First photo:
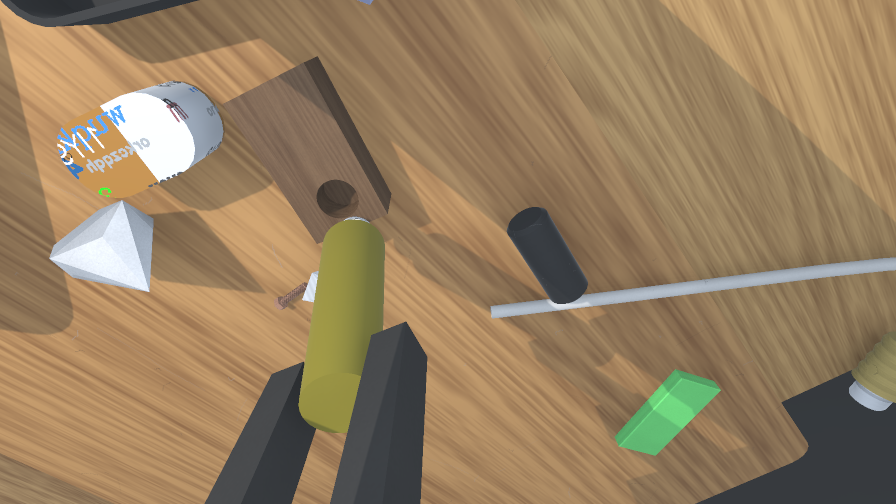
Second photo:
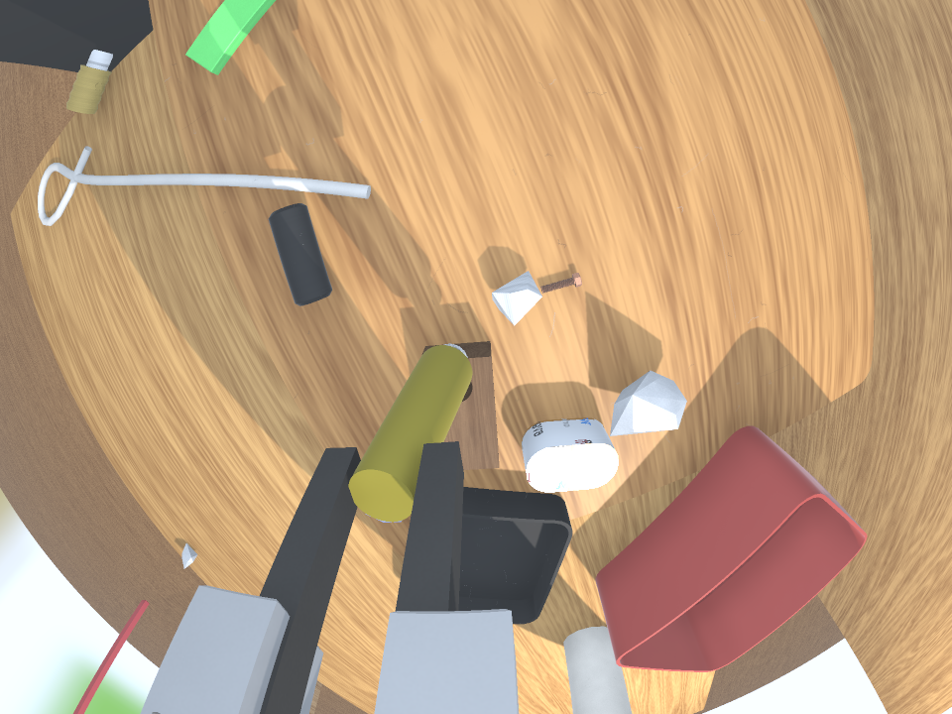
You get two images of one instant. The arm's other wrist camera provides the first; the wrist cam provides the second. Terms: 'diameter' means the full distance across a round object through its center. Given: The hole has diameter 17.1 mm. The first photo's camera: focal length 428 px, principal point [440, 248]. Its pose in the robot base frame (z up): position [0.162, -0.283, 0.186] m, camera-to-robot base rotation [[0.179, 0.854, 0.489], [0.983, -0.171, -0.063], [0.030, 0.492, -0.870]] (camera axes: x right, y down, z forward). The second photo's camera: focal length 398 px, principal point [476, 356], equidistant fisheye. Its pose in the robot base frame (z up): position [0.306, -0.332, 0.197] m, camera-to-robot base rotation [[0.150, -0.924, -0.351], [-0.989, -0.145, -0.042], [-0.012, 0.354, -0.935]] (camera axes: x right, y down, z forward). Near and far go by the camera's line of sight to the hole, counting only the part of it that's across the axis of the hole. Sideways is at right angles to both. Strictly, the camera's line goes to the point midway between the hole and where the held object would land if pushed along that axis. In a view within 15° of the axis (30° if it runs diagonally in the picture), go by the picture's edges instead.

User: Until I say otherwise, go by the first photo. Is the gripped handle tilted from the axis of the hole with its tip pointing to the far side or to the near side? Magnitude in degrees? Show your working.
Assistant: If it were straight, the gripped handle would be seen about 29° from end-on
It's seen about 24° from end-on
Its back end leans 29 - 24 = 5° to the near side, so its tip points to the far side
Answer: Far side, 5°

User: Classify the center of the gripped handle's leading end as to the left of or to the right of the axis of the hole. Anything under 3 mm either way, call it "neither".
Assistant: Right

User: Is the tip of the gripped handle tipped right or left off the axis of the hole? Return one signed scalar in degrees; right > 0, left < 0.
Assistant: -4

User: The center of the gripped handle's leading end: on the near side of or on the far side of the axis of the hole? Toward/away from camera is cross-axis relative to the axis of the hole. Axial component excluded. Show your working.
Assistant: The first photo: tip at [355, 233], hole at [337, 199]
The second photo: tip at [451, 359], hole at [454, 387]
Let g be the gap along the axis, d the offset away from the first photo's camera, and s the offset to the right in the first photo
s ≈ 11.5 mm
In the first photo it looks 9.8 mm out along the axis: 0.43 g + 0.9 d - 0.07 s = 9.8
In the second photo it looks -12.7 mm out along the axis: 0.43 g - 0.75 d - 0.51 s = -12.7
Solving: g = 2.5 mm, d = 10.6 mm
Answer: Far side
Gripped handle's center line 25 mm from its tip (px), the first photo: [353, 260]
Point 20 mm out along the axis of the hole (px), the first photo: [328, 220]
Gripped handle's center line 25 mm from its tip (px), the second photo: [439, 382]
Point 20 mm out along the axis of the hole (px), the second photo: [451, 406]
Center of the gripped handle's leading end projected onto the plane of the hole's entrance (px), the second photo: [451, 357]
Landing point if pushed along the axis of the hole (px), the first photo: [356, 230]
